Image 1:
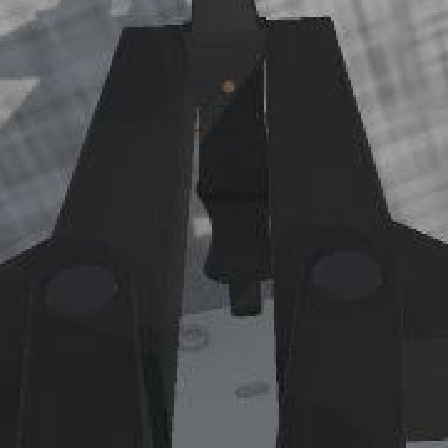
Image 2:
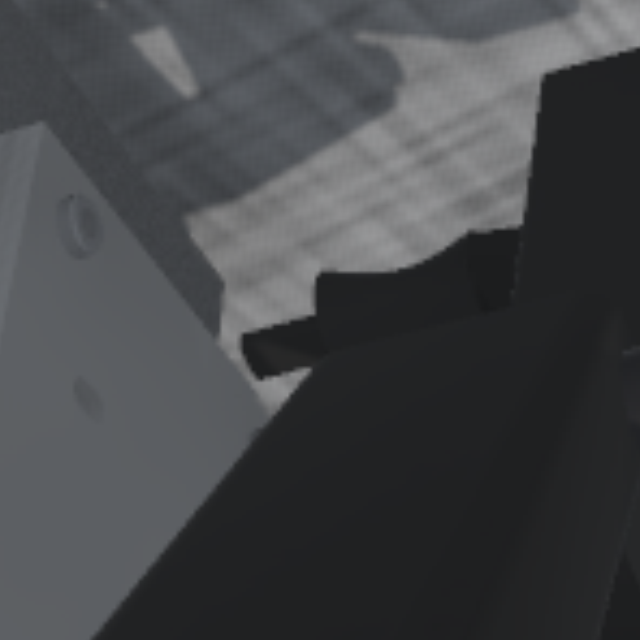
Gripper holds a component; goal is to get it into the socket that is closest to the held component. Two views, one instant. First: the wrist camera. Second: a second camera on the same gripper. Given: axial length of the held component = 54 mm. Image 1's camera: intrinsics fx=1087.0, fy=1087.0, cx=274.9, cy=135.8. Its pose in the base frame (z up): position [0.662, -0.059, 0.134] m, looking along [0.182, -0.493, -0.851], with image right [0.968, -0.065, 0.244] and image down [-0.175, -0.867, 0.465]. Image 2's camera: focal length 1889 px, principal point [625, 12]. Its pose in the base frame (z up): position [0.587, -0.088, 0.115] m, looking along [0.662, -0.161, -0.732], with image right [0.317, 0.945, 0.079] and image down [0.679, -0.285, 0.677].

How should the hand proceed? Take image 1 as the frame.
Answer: Twist the component 12.8° counterclockwise, as seen from its rear end. Then push it straight in.
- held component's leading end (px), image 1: [246, 311]
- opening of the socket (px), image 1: [252, 389]
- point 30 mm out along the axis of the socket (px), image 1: [236, 178]
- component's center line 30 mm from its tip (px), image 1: [228, 78]
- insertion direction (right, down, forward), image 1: [0.05, 0.87, 0.49]
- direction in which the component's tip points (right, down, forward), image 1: [0.05, 0.87, 0.49]
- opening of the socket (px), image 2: [89, 400]
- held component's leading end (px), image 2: [250, 357]
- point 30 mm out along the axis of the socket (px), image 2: [504, 289]
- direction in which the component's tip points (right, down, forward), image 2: [-0.95, 0.27, 0.15]
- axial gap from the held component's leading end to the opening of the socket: 11.8 mm
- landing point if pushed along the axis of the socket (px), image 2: [89, 400]
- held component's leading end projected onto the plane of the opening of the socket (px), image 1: [252, 389]

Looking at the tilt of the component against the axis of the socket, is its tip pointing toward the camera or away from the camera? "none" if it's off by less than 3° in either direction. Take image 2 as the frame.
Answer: none
